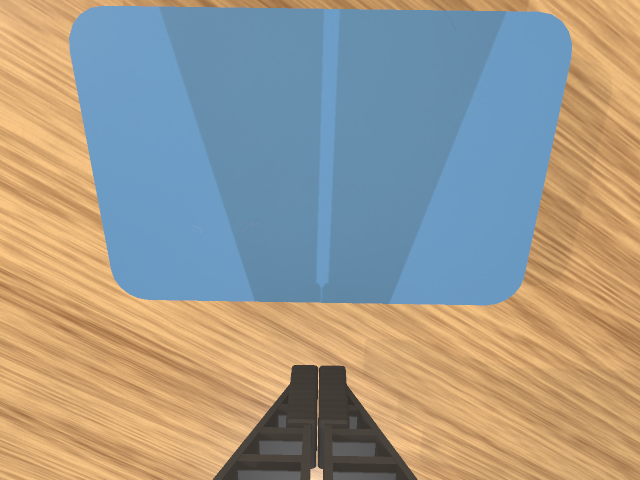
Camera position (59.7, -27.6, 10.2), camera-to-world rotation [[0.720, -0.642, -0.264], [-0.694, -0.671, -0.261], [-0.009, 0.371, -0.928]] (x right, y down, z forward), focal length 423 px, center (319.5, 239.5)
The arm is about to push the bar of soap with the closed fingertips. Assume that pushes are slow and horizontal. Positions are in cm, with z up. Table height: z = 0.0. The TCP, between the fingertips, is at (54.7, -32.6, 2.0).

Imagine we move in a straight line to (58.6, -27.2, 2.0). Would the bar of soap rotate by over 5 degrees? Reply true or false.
true

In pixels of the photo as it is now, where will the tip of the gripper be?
(267, 96)

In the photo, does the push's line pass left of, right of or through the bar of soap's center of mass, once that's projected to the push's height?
Left of it

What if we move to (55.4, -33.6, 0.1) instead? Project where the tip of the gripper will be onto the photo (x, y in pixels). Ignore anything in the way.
(360, 347)

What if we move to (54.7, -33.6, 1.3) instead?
(344, 388)

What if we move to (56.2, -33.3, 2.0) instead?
(384, 368)

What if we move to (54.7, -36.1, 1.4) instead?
(406, 445)

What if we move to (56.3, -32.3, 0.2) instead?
(355, 300)
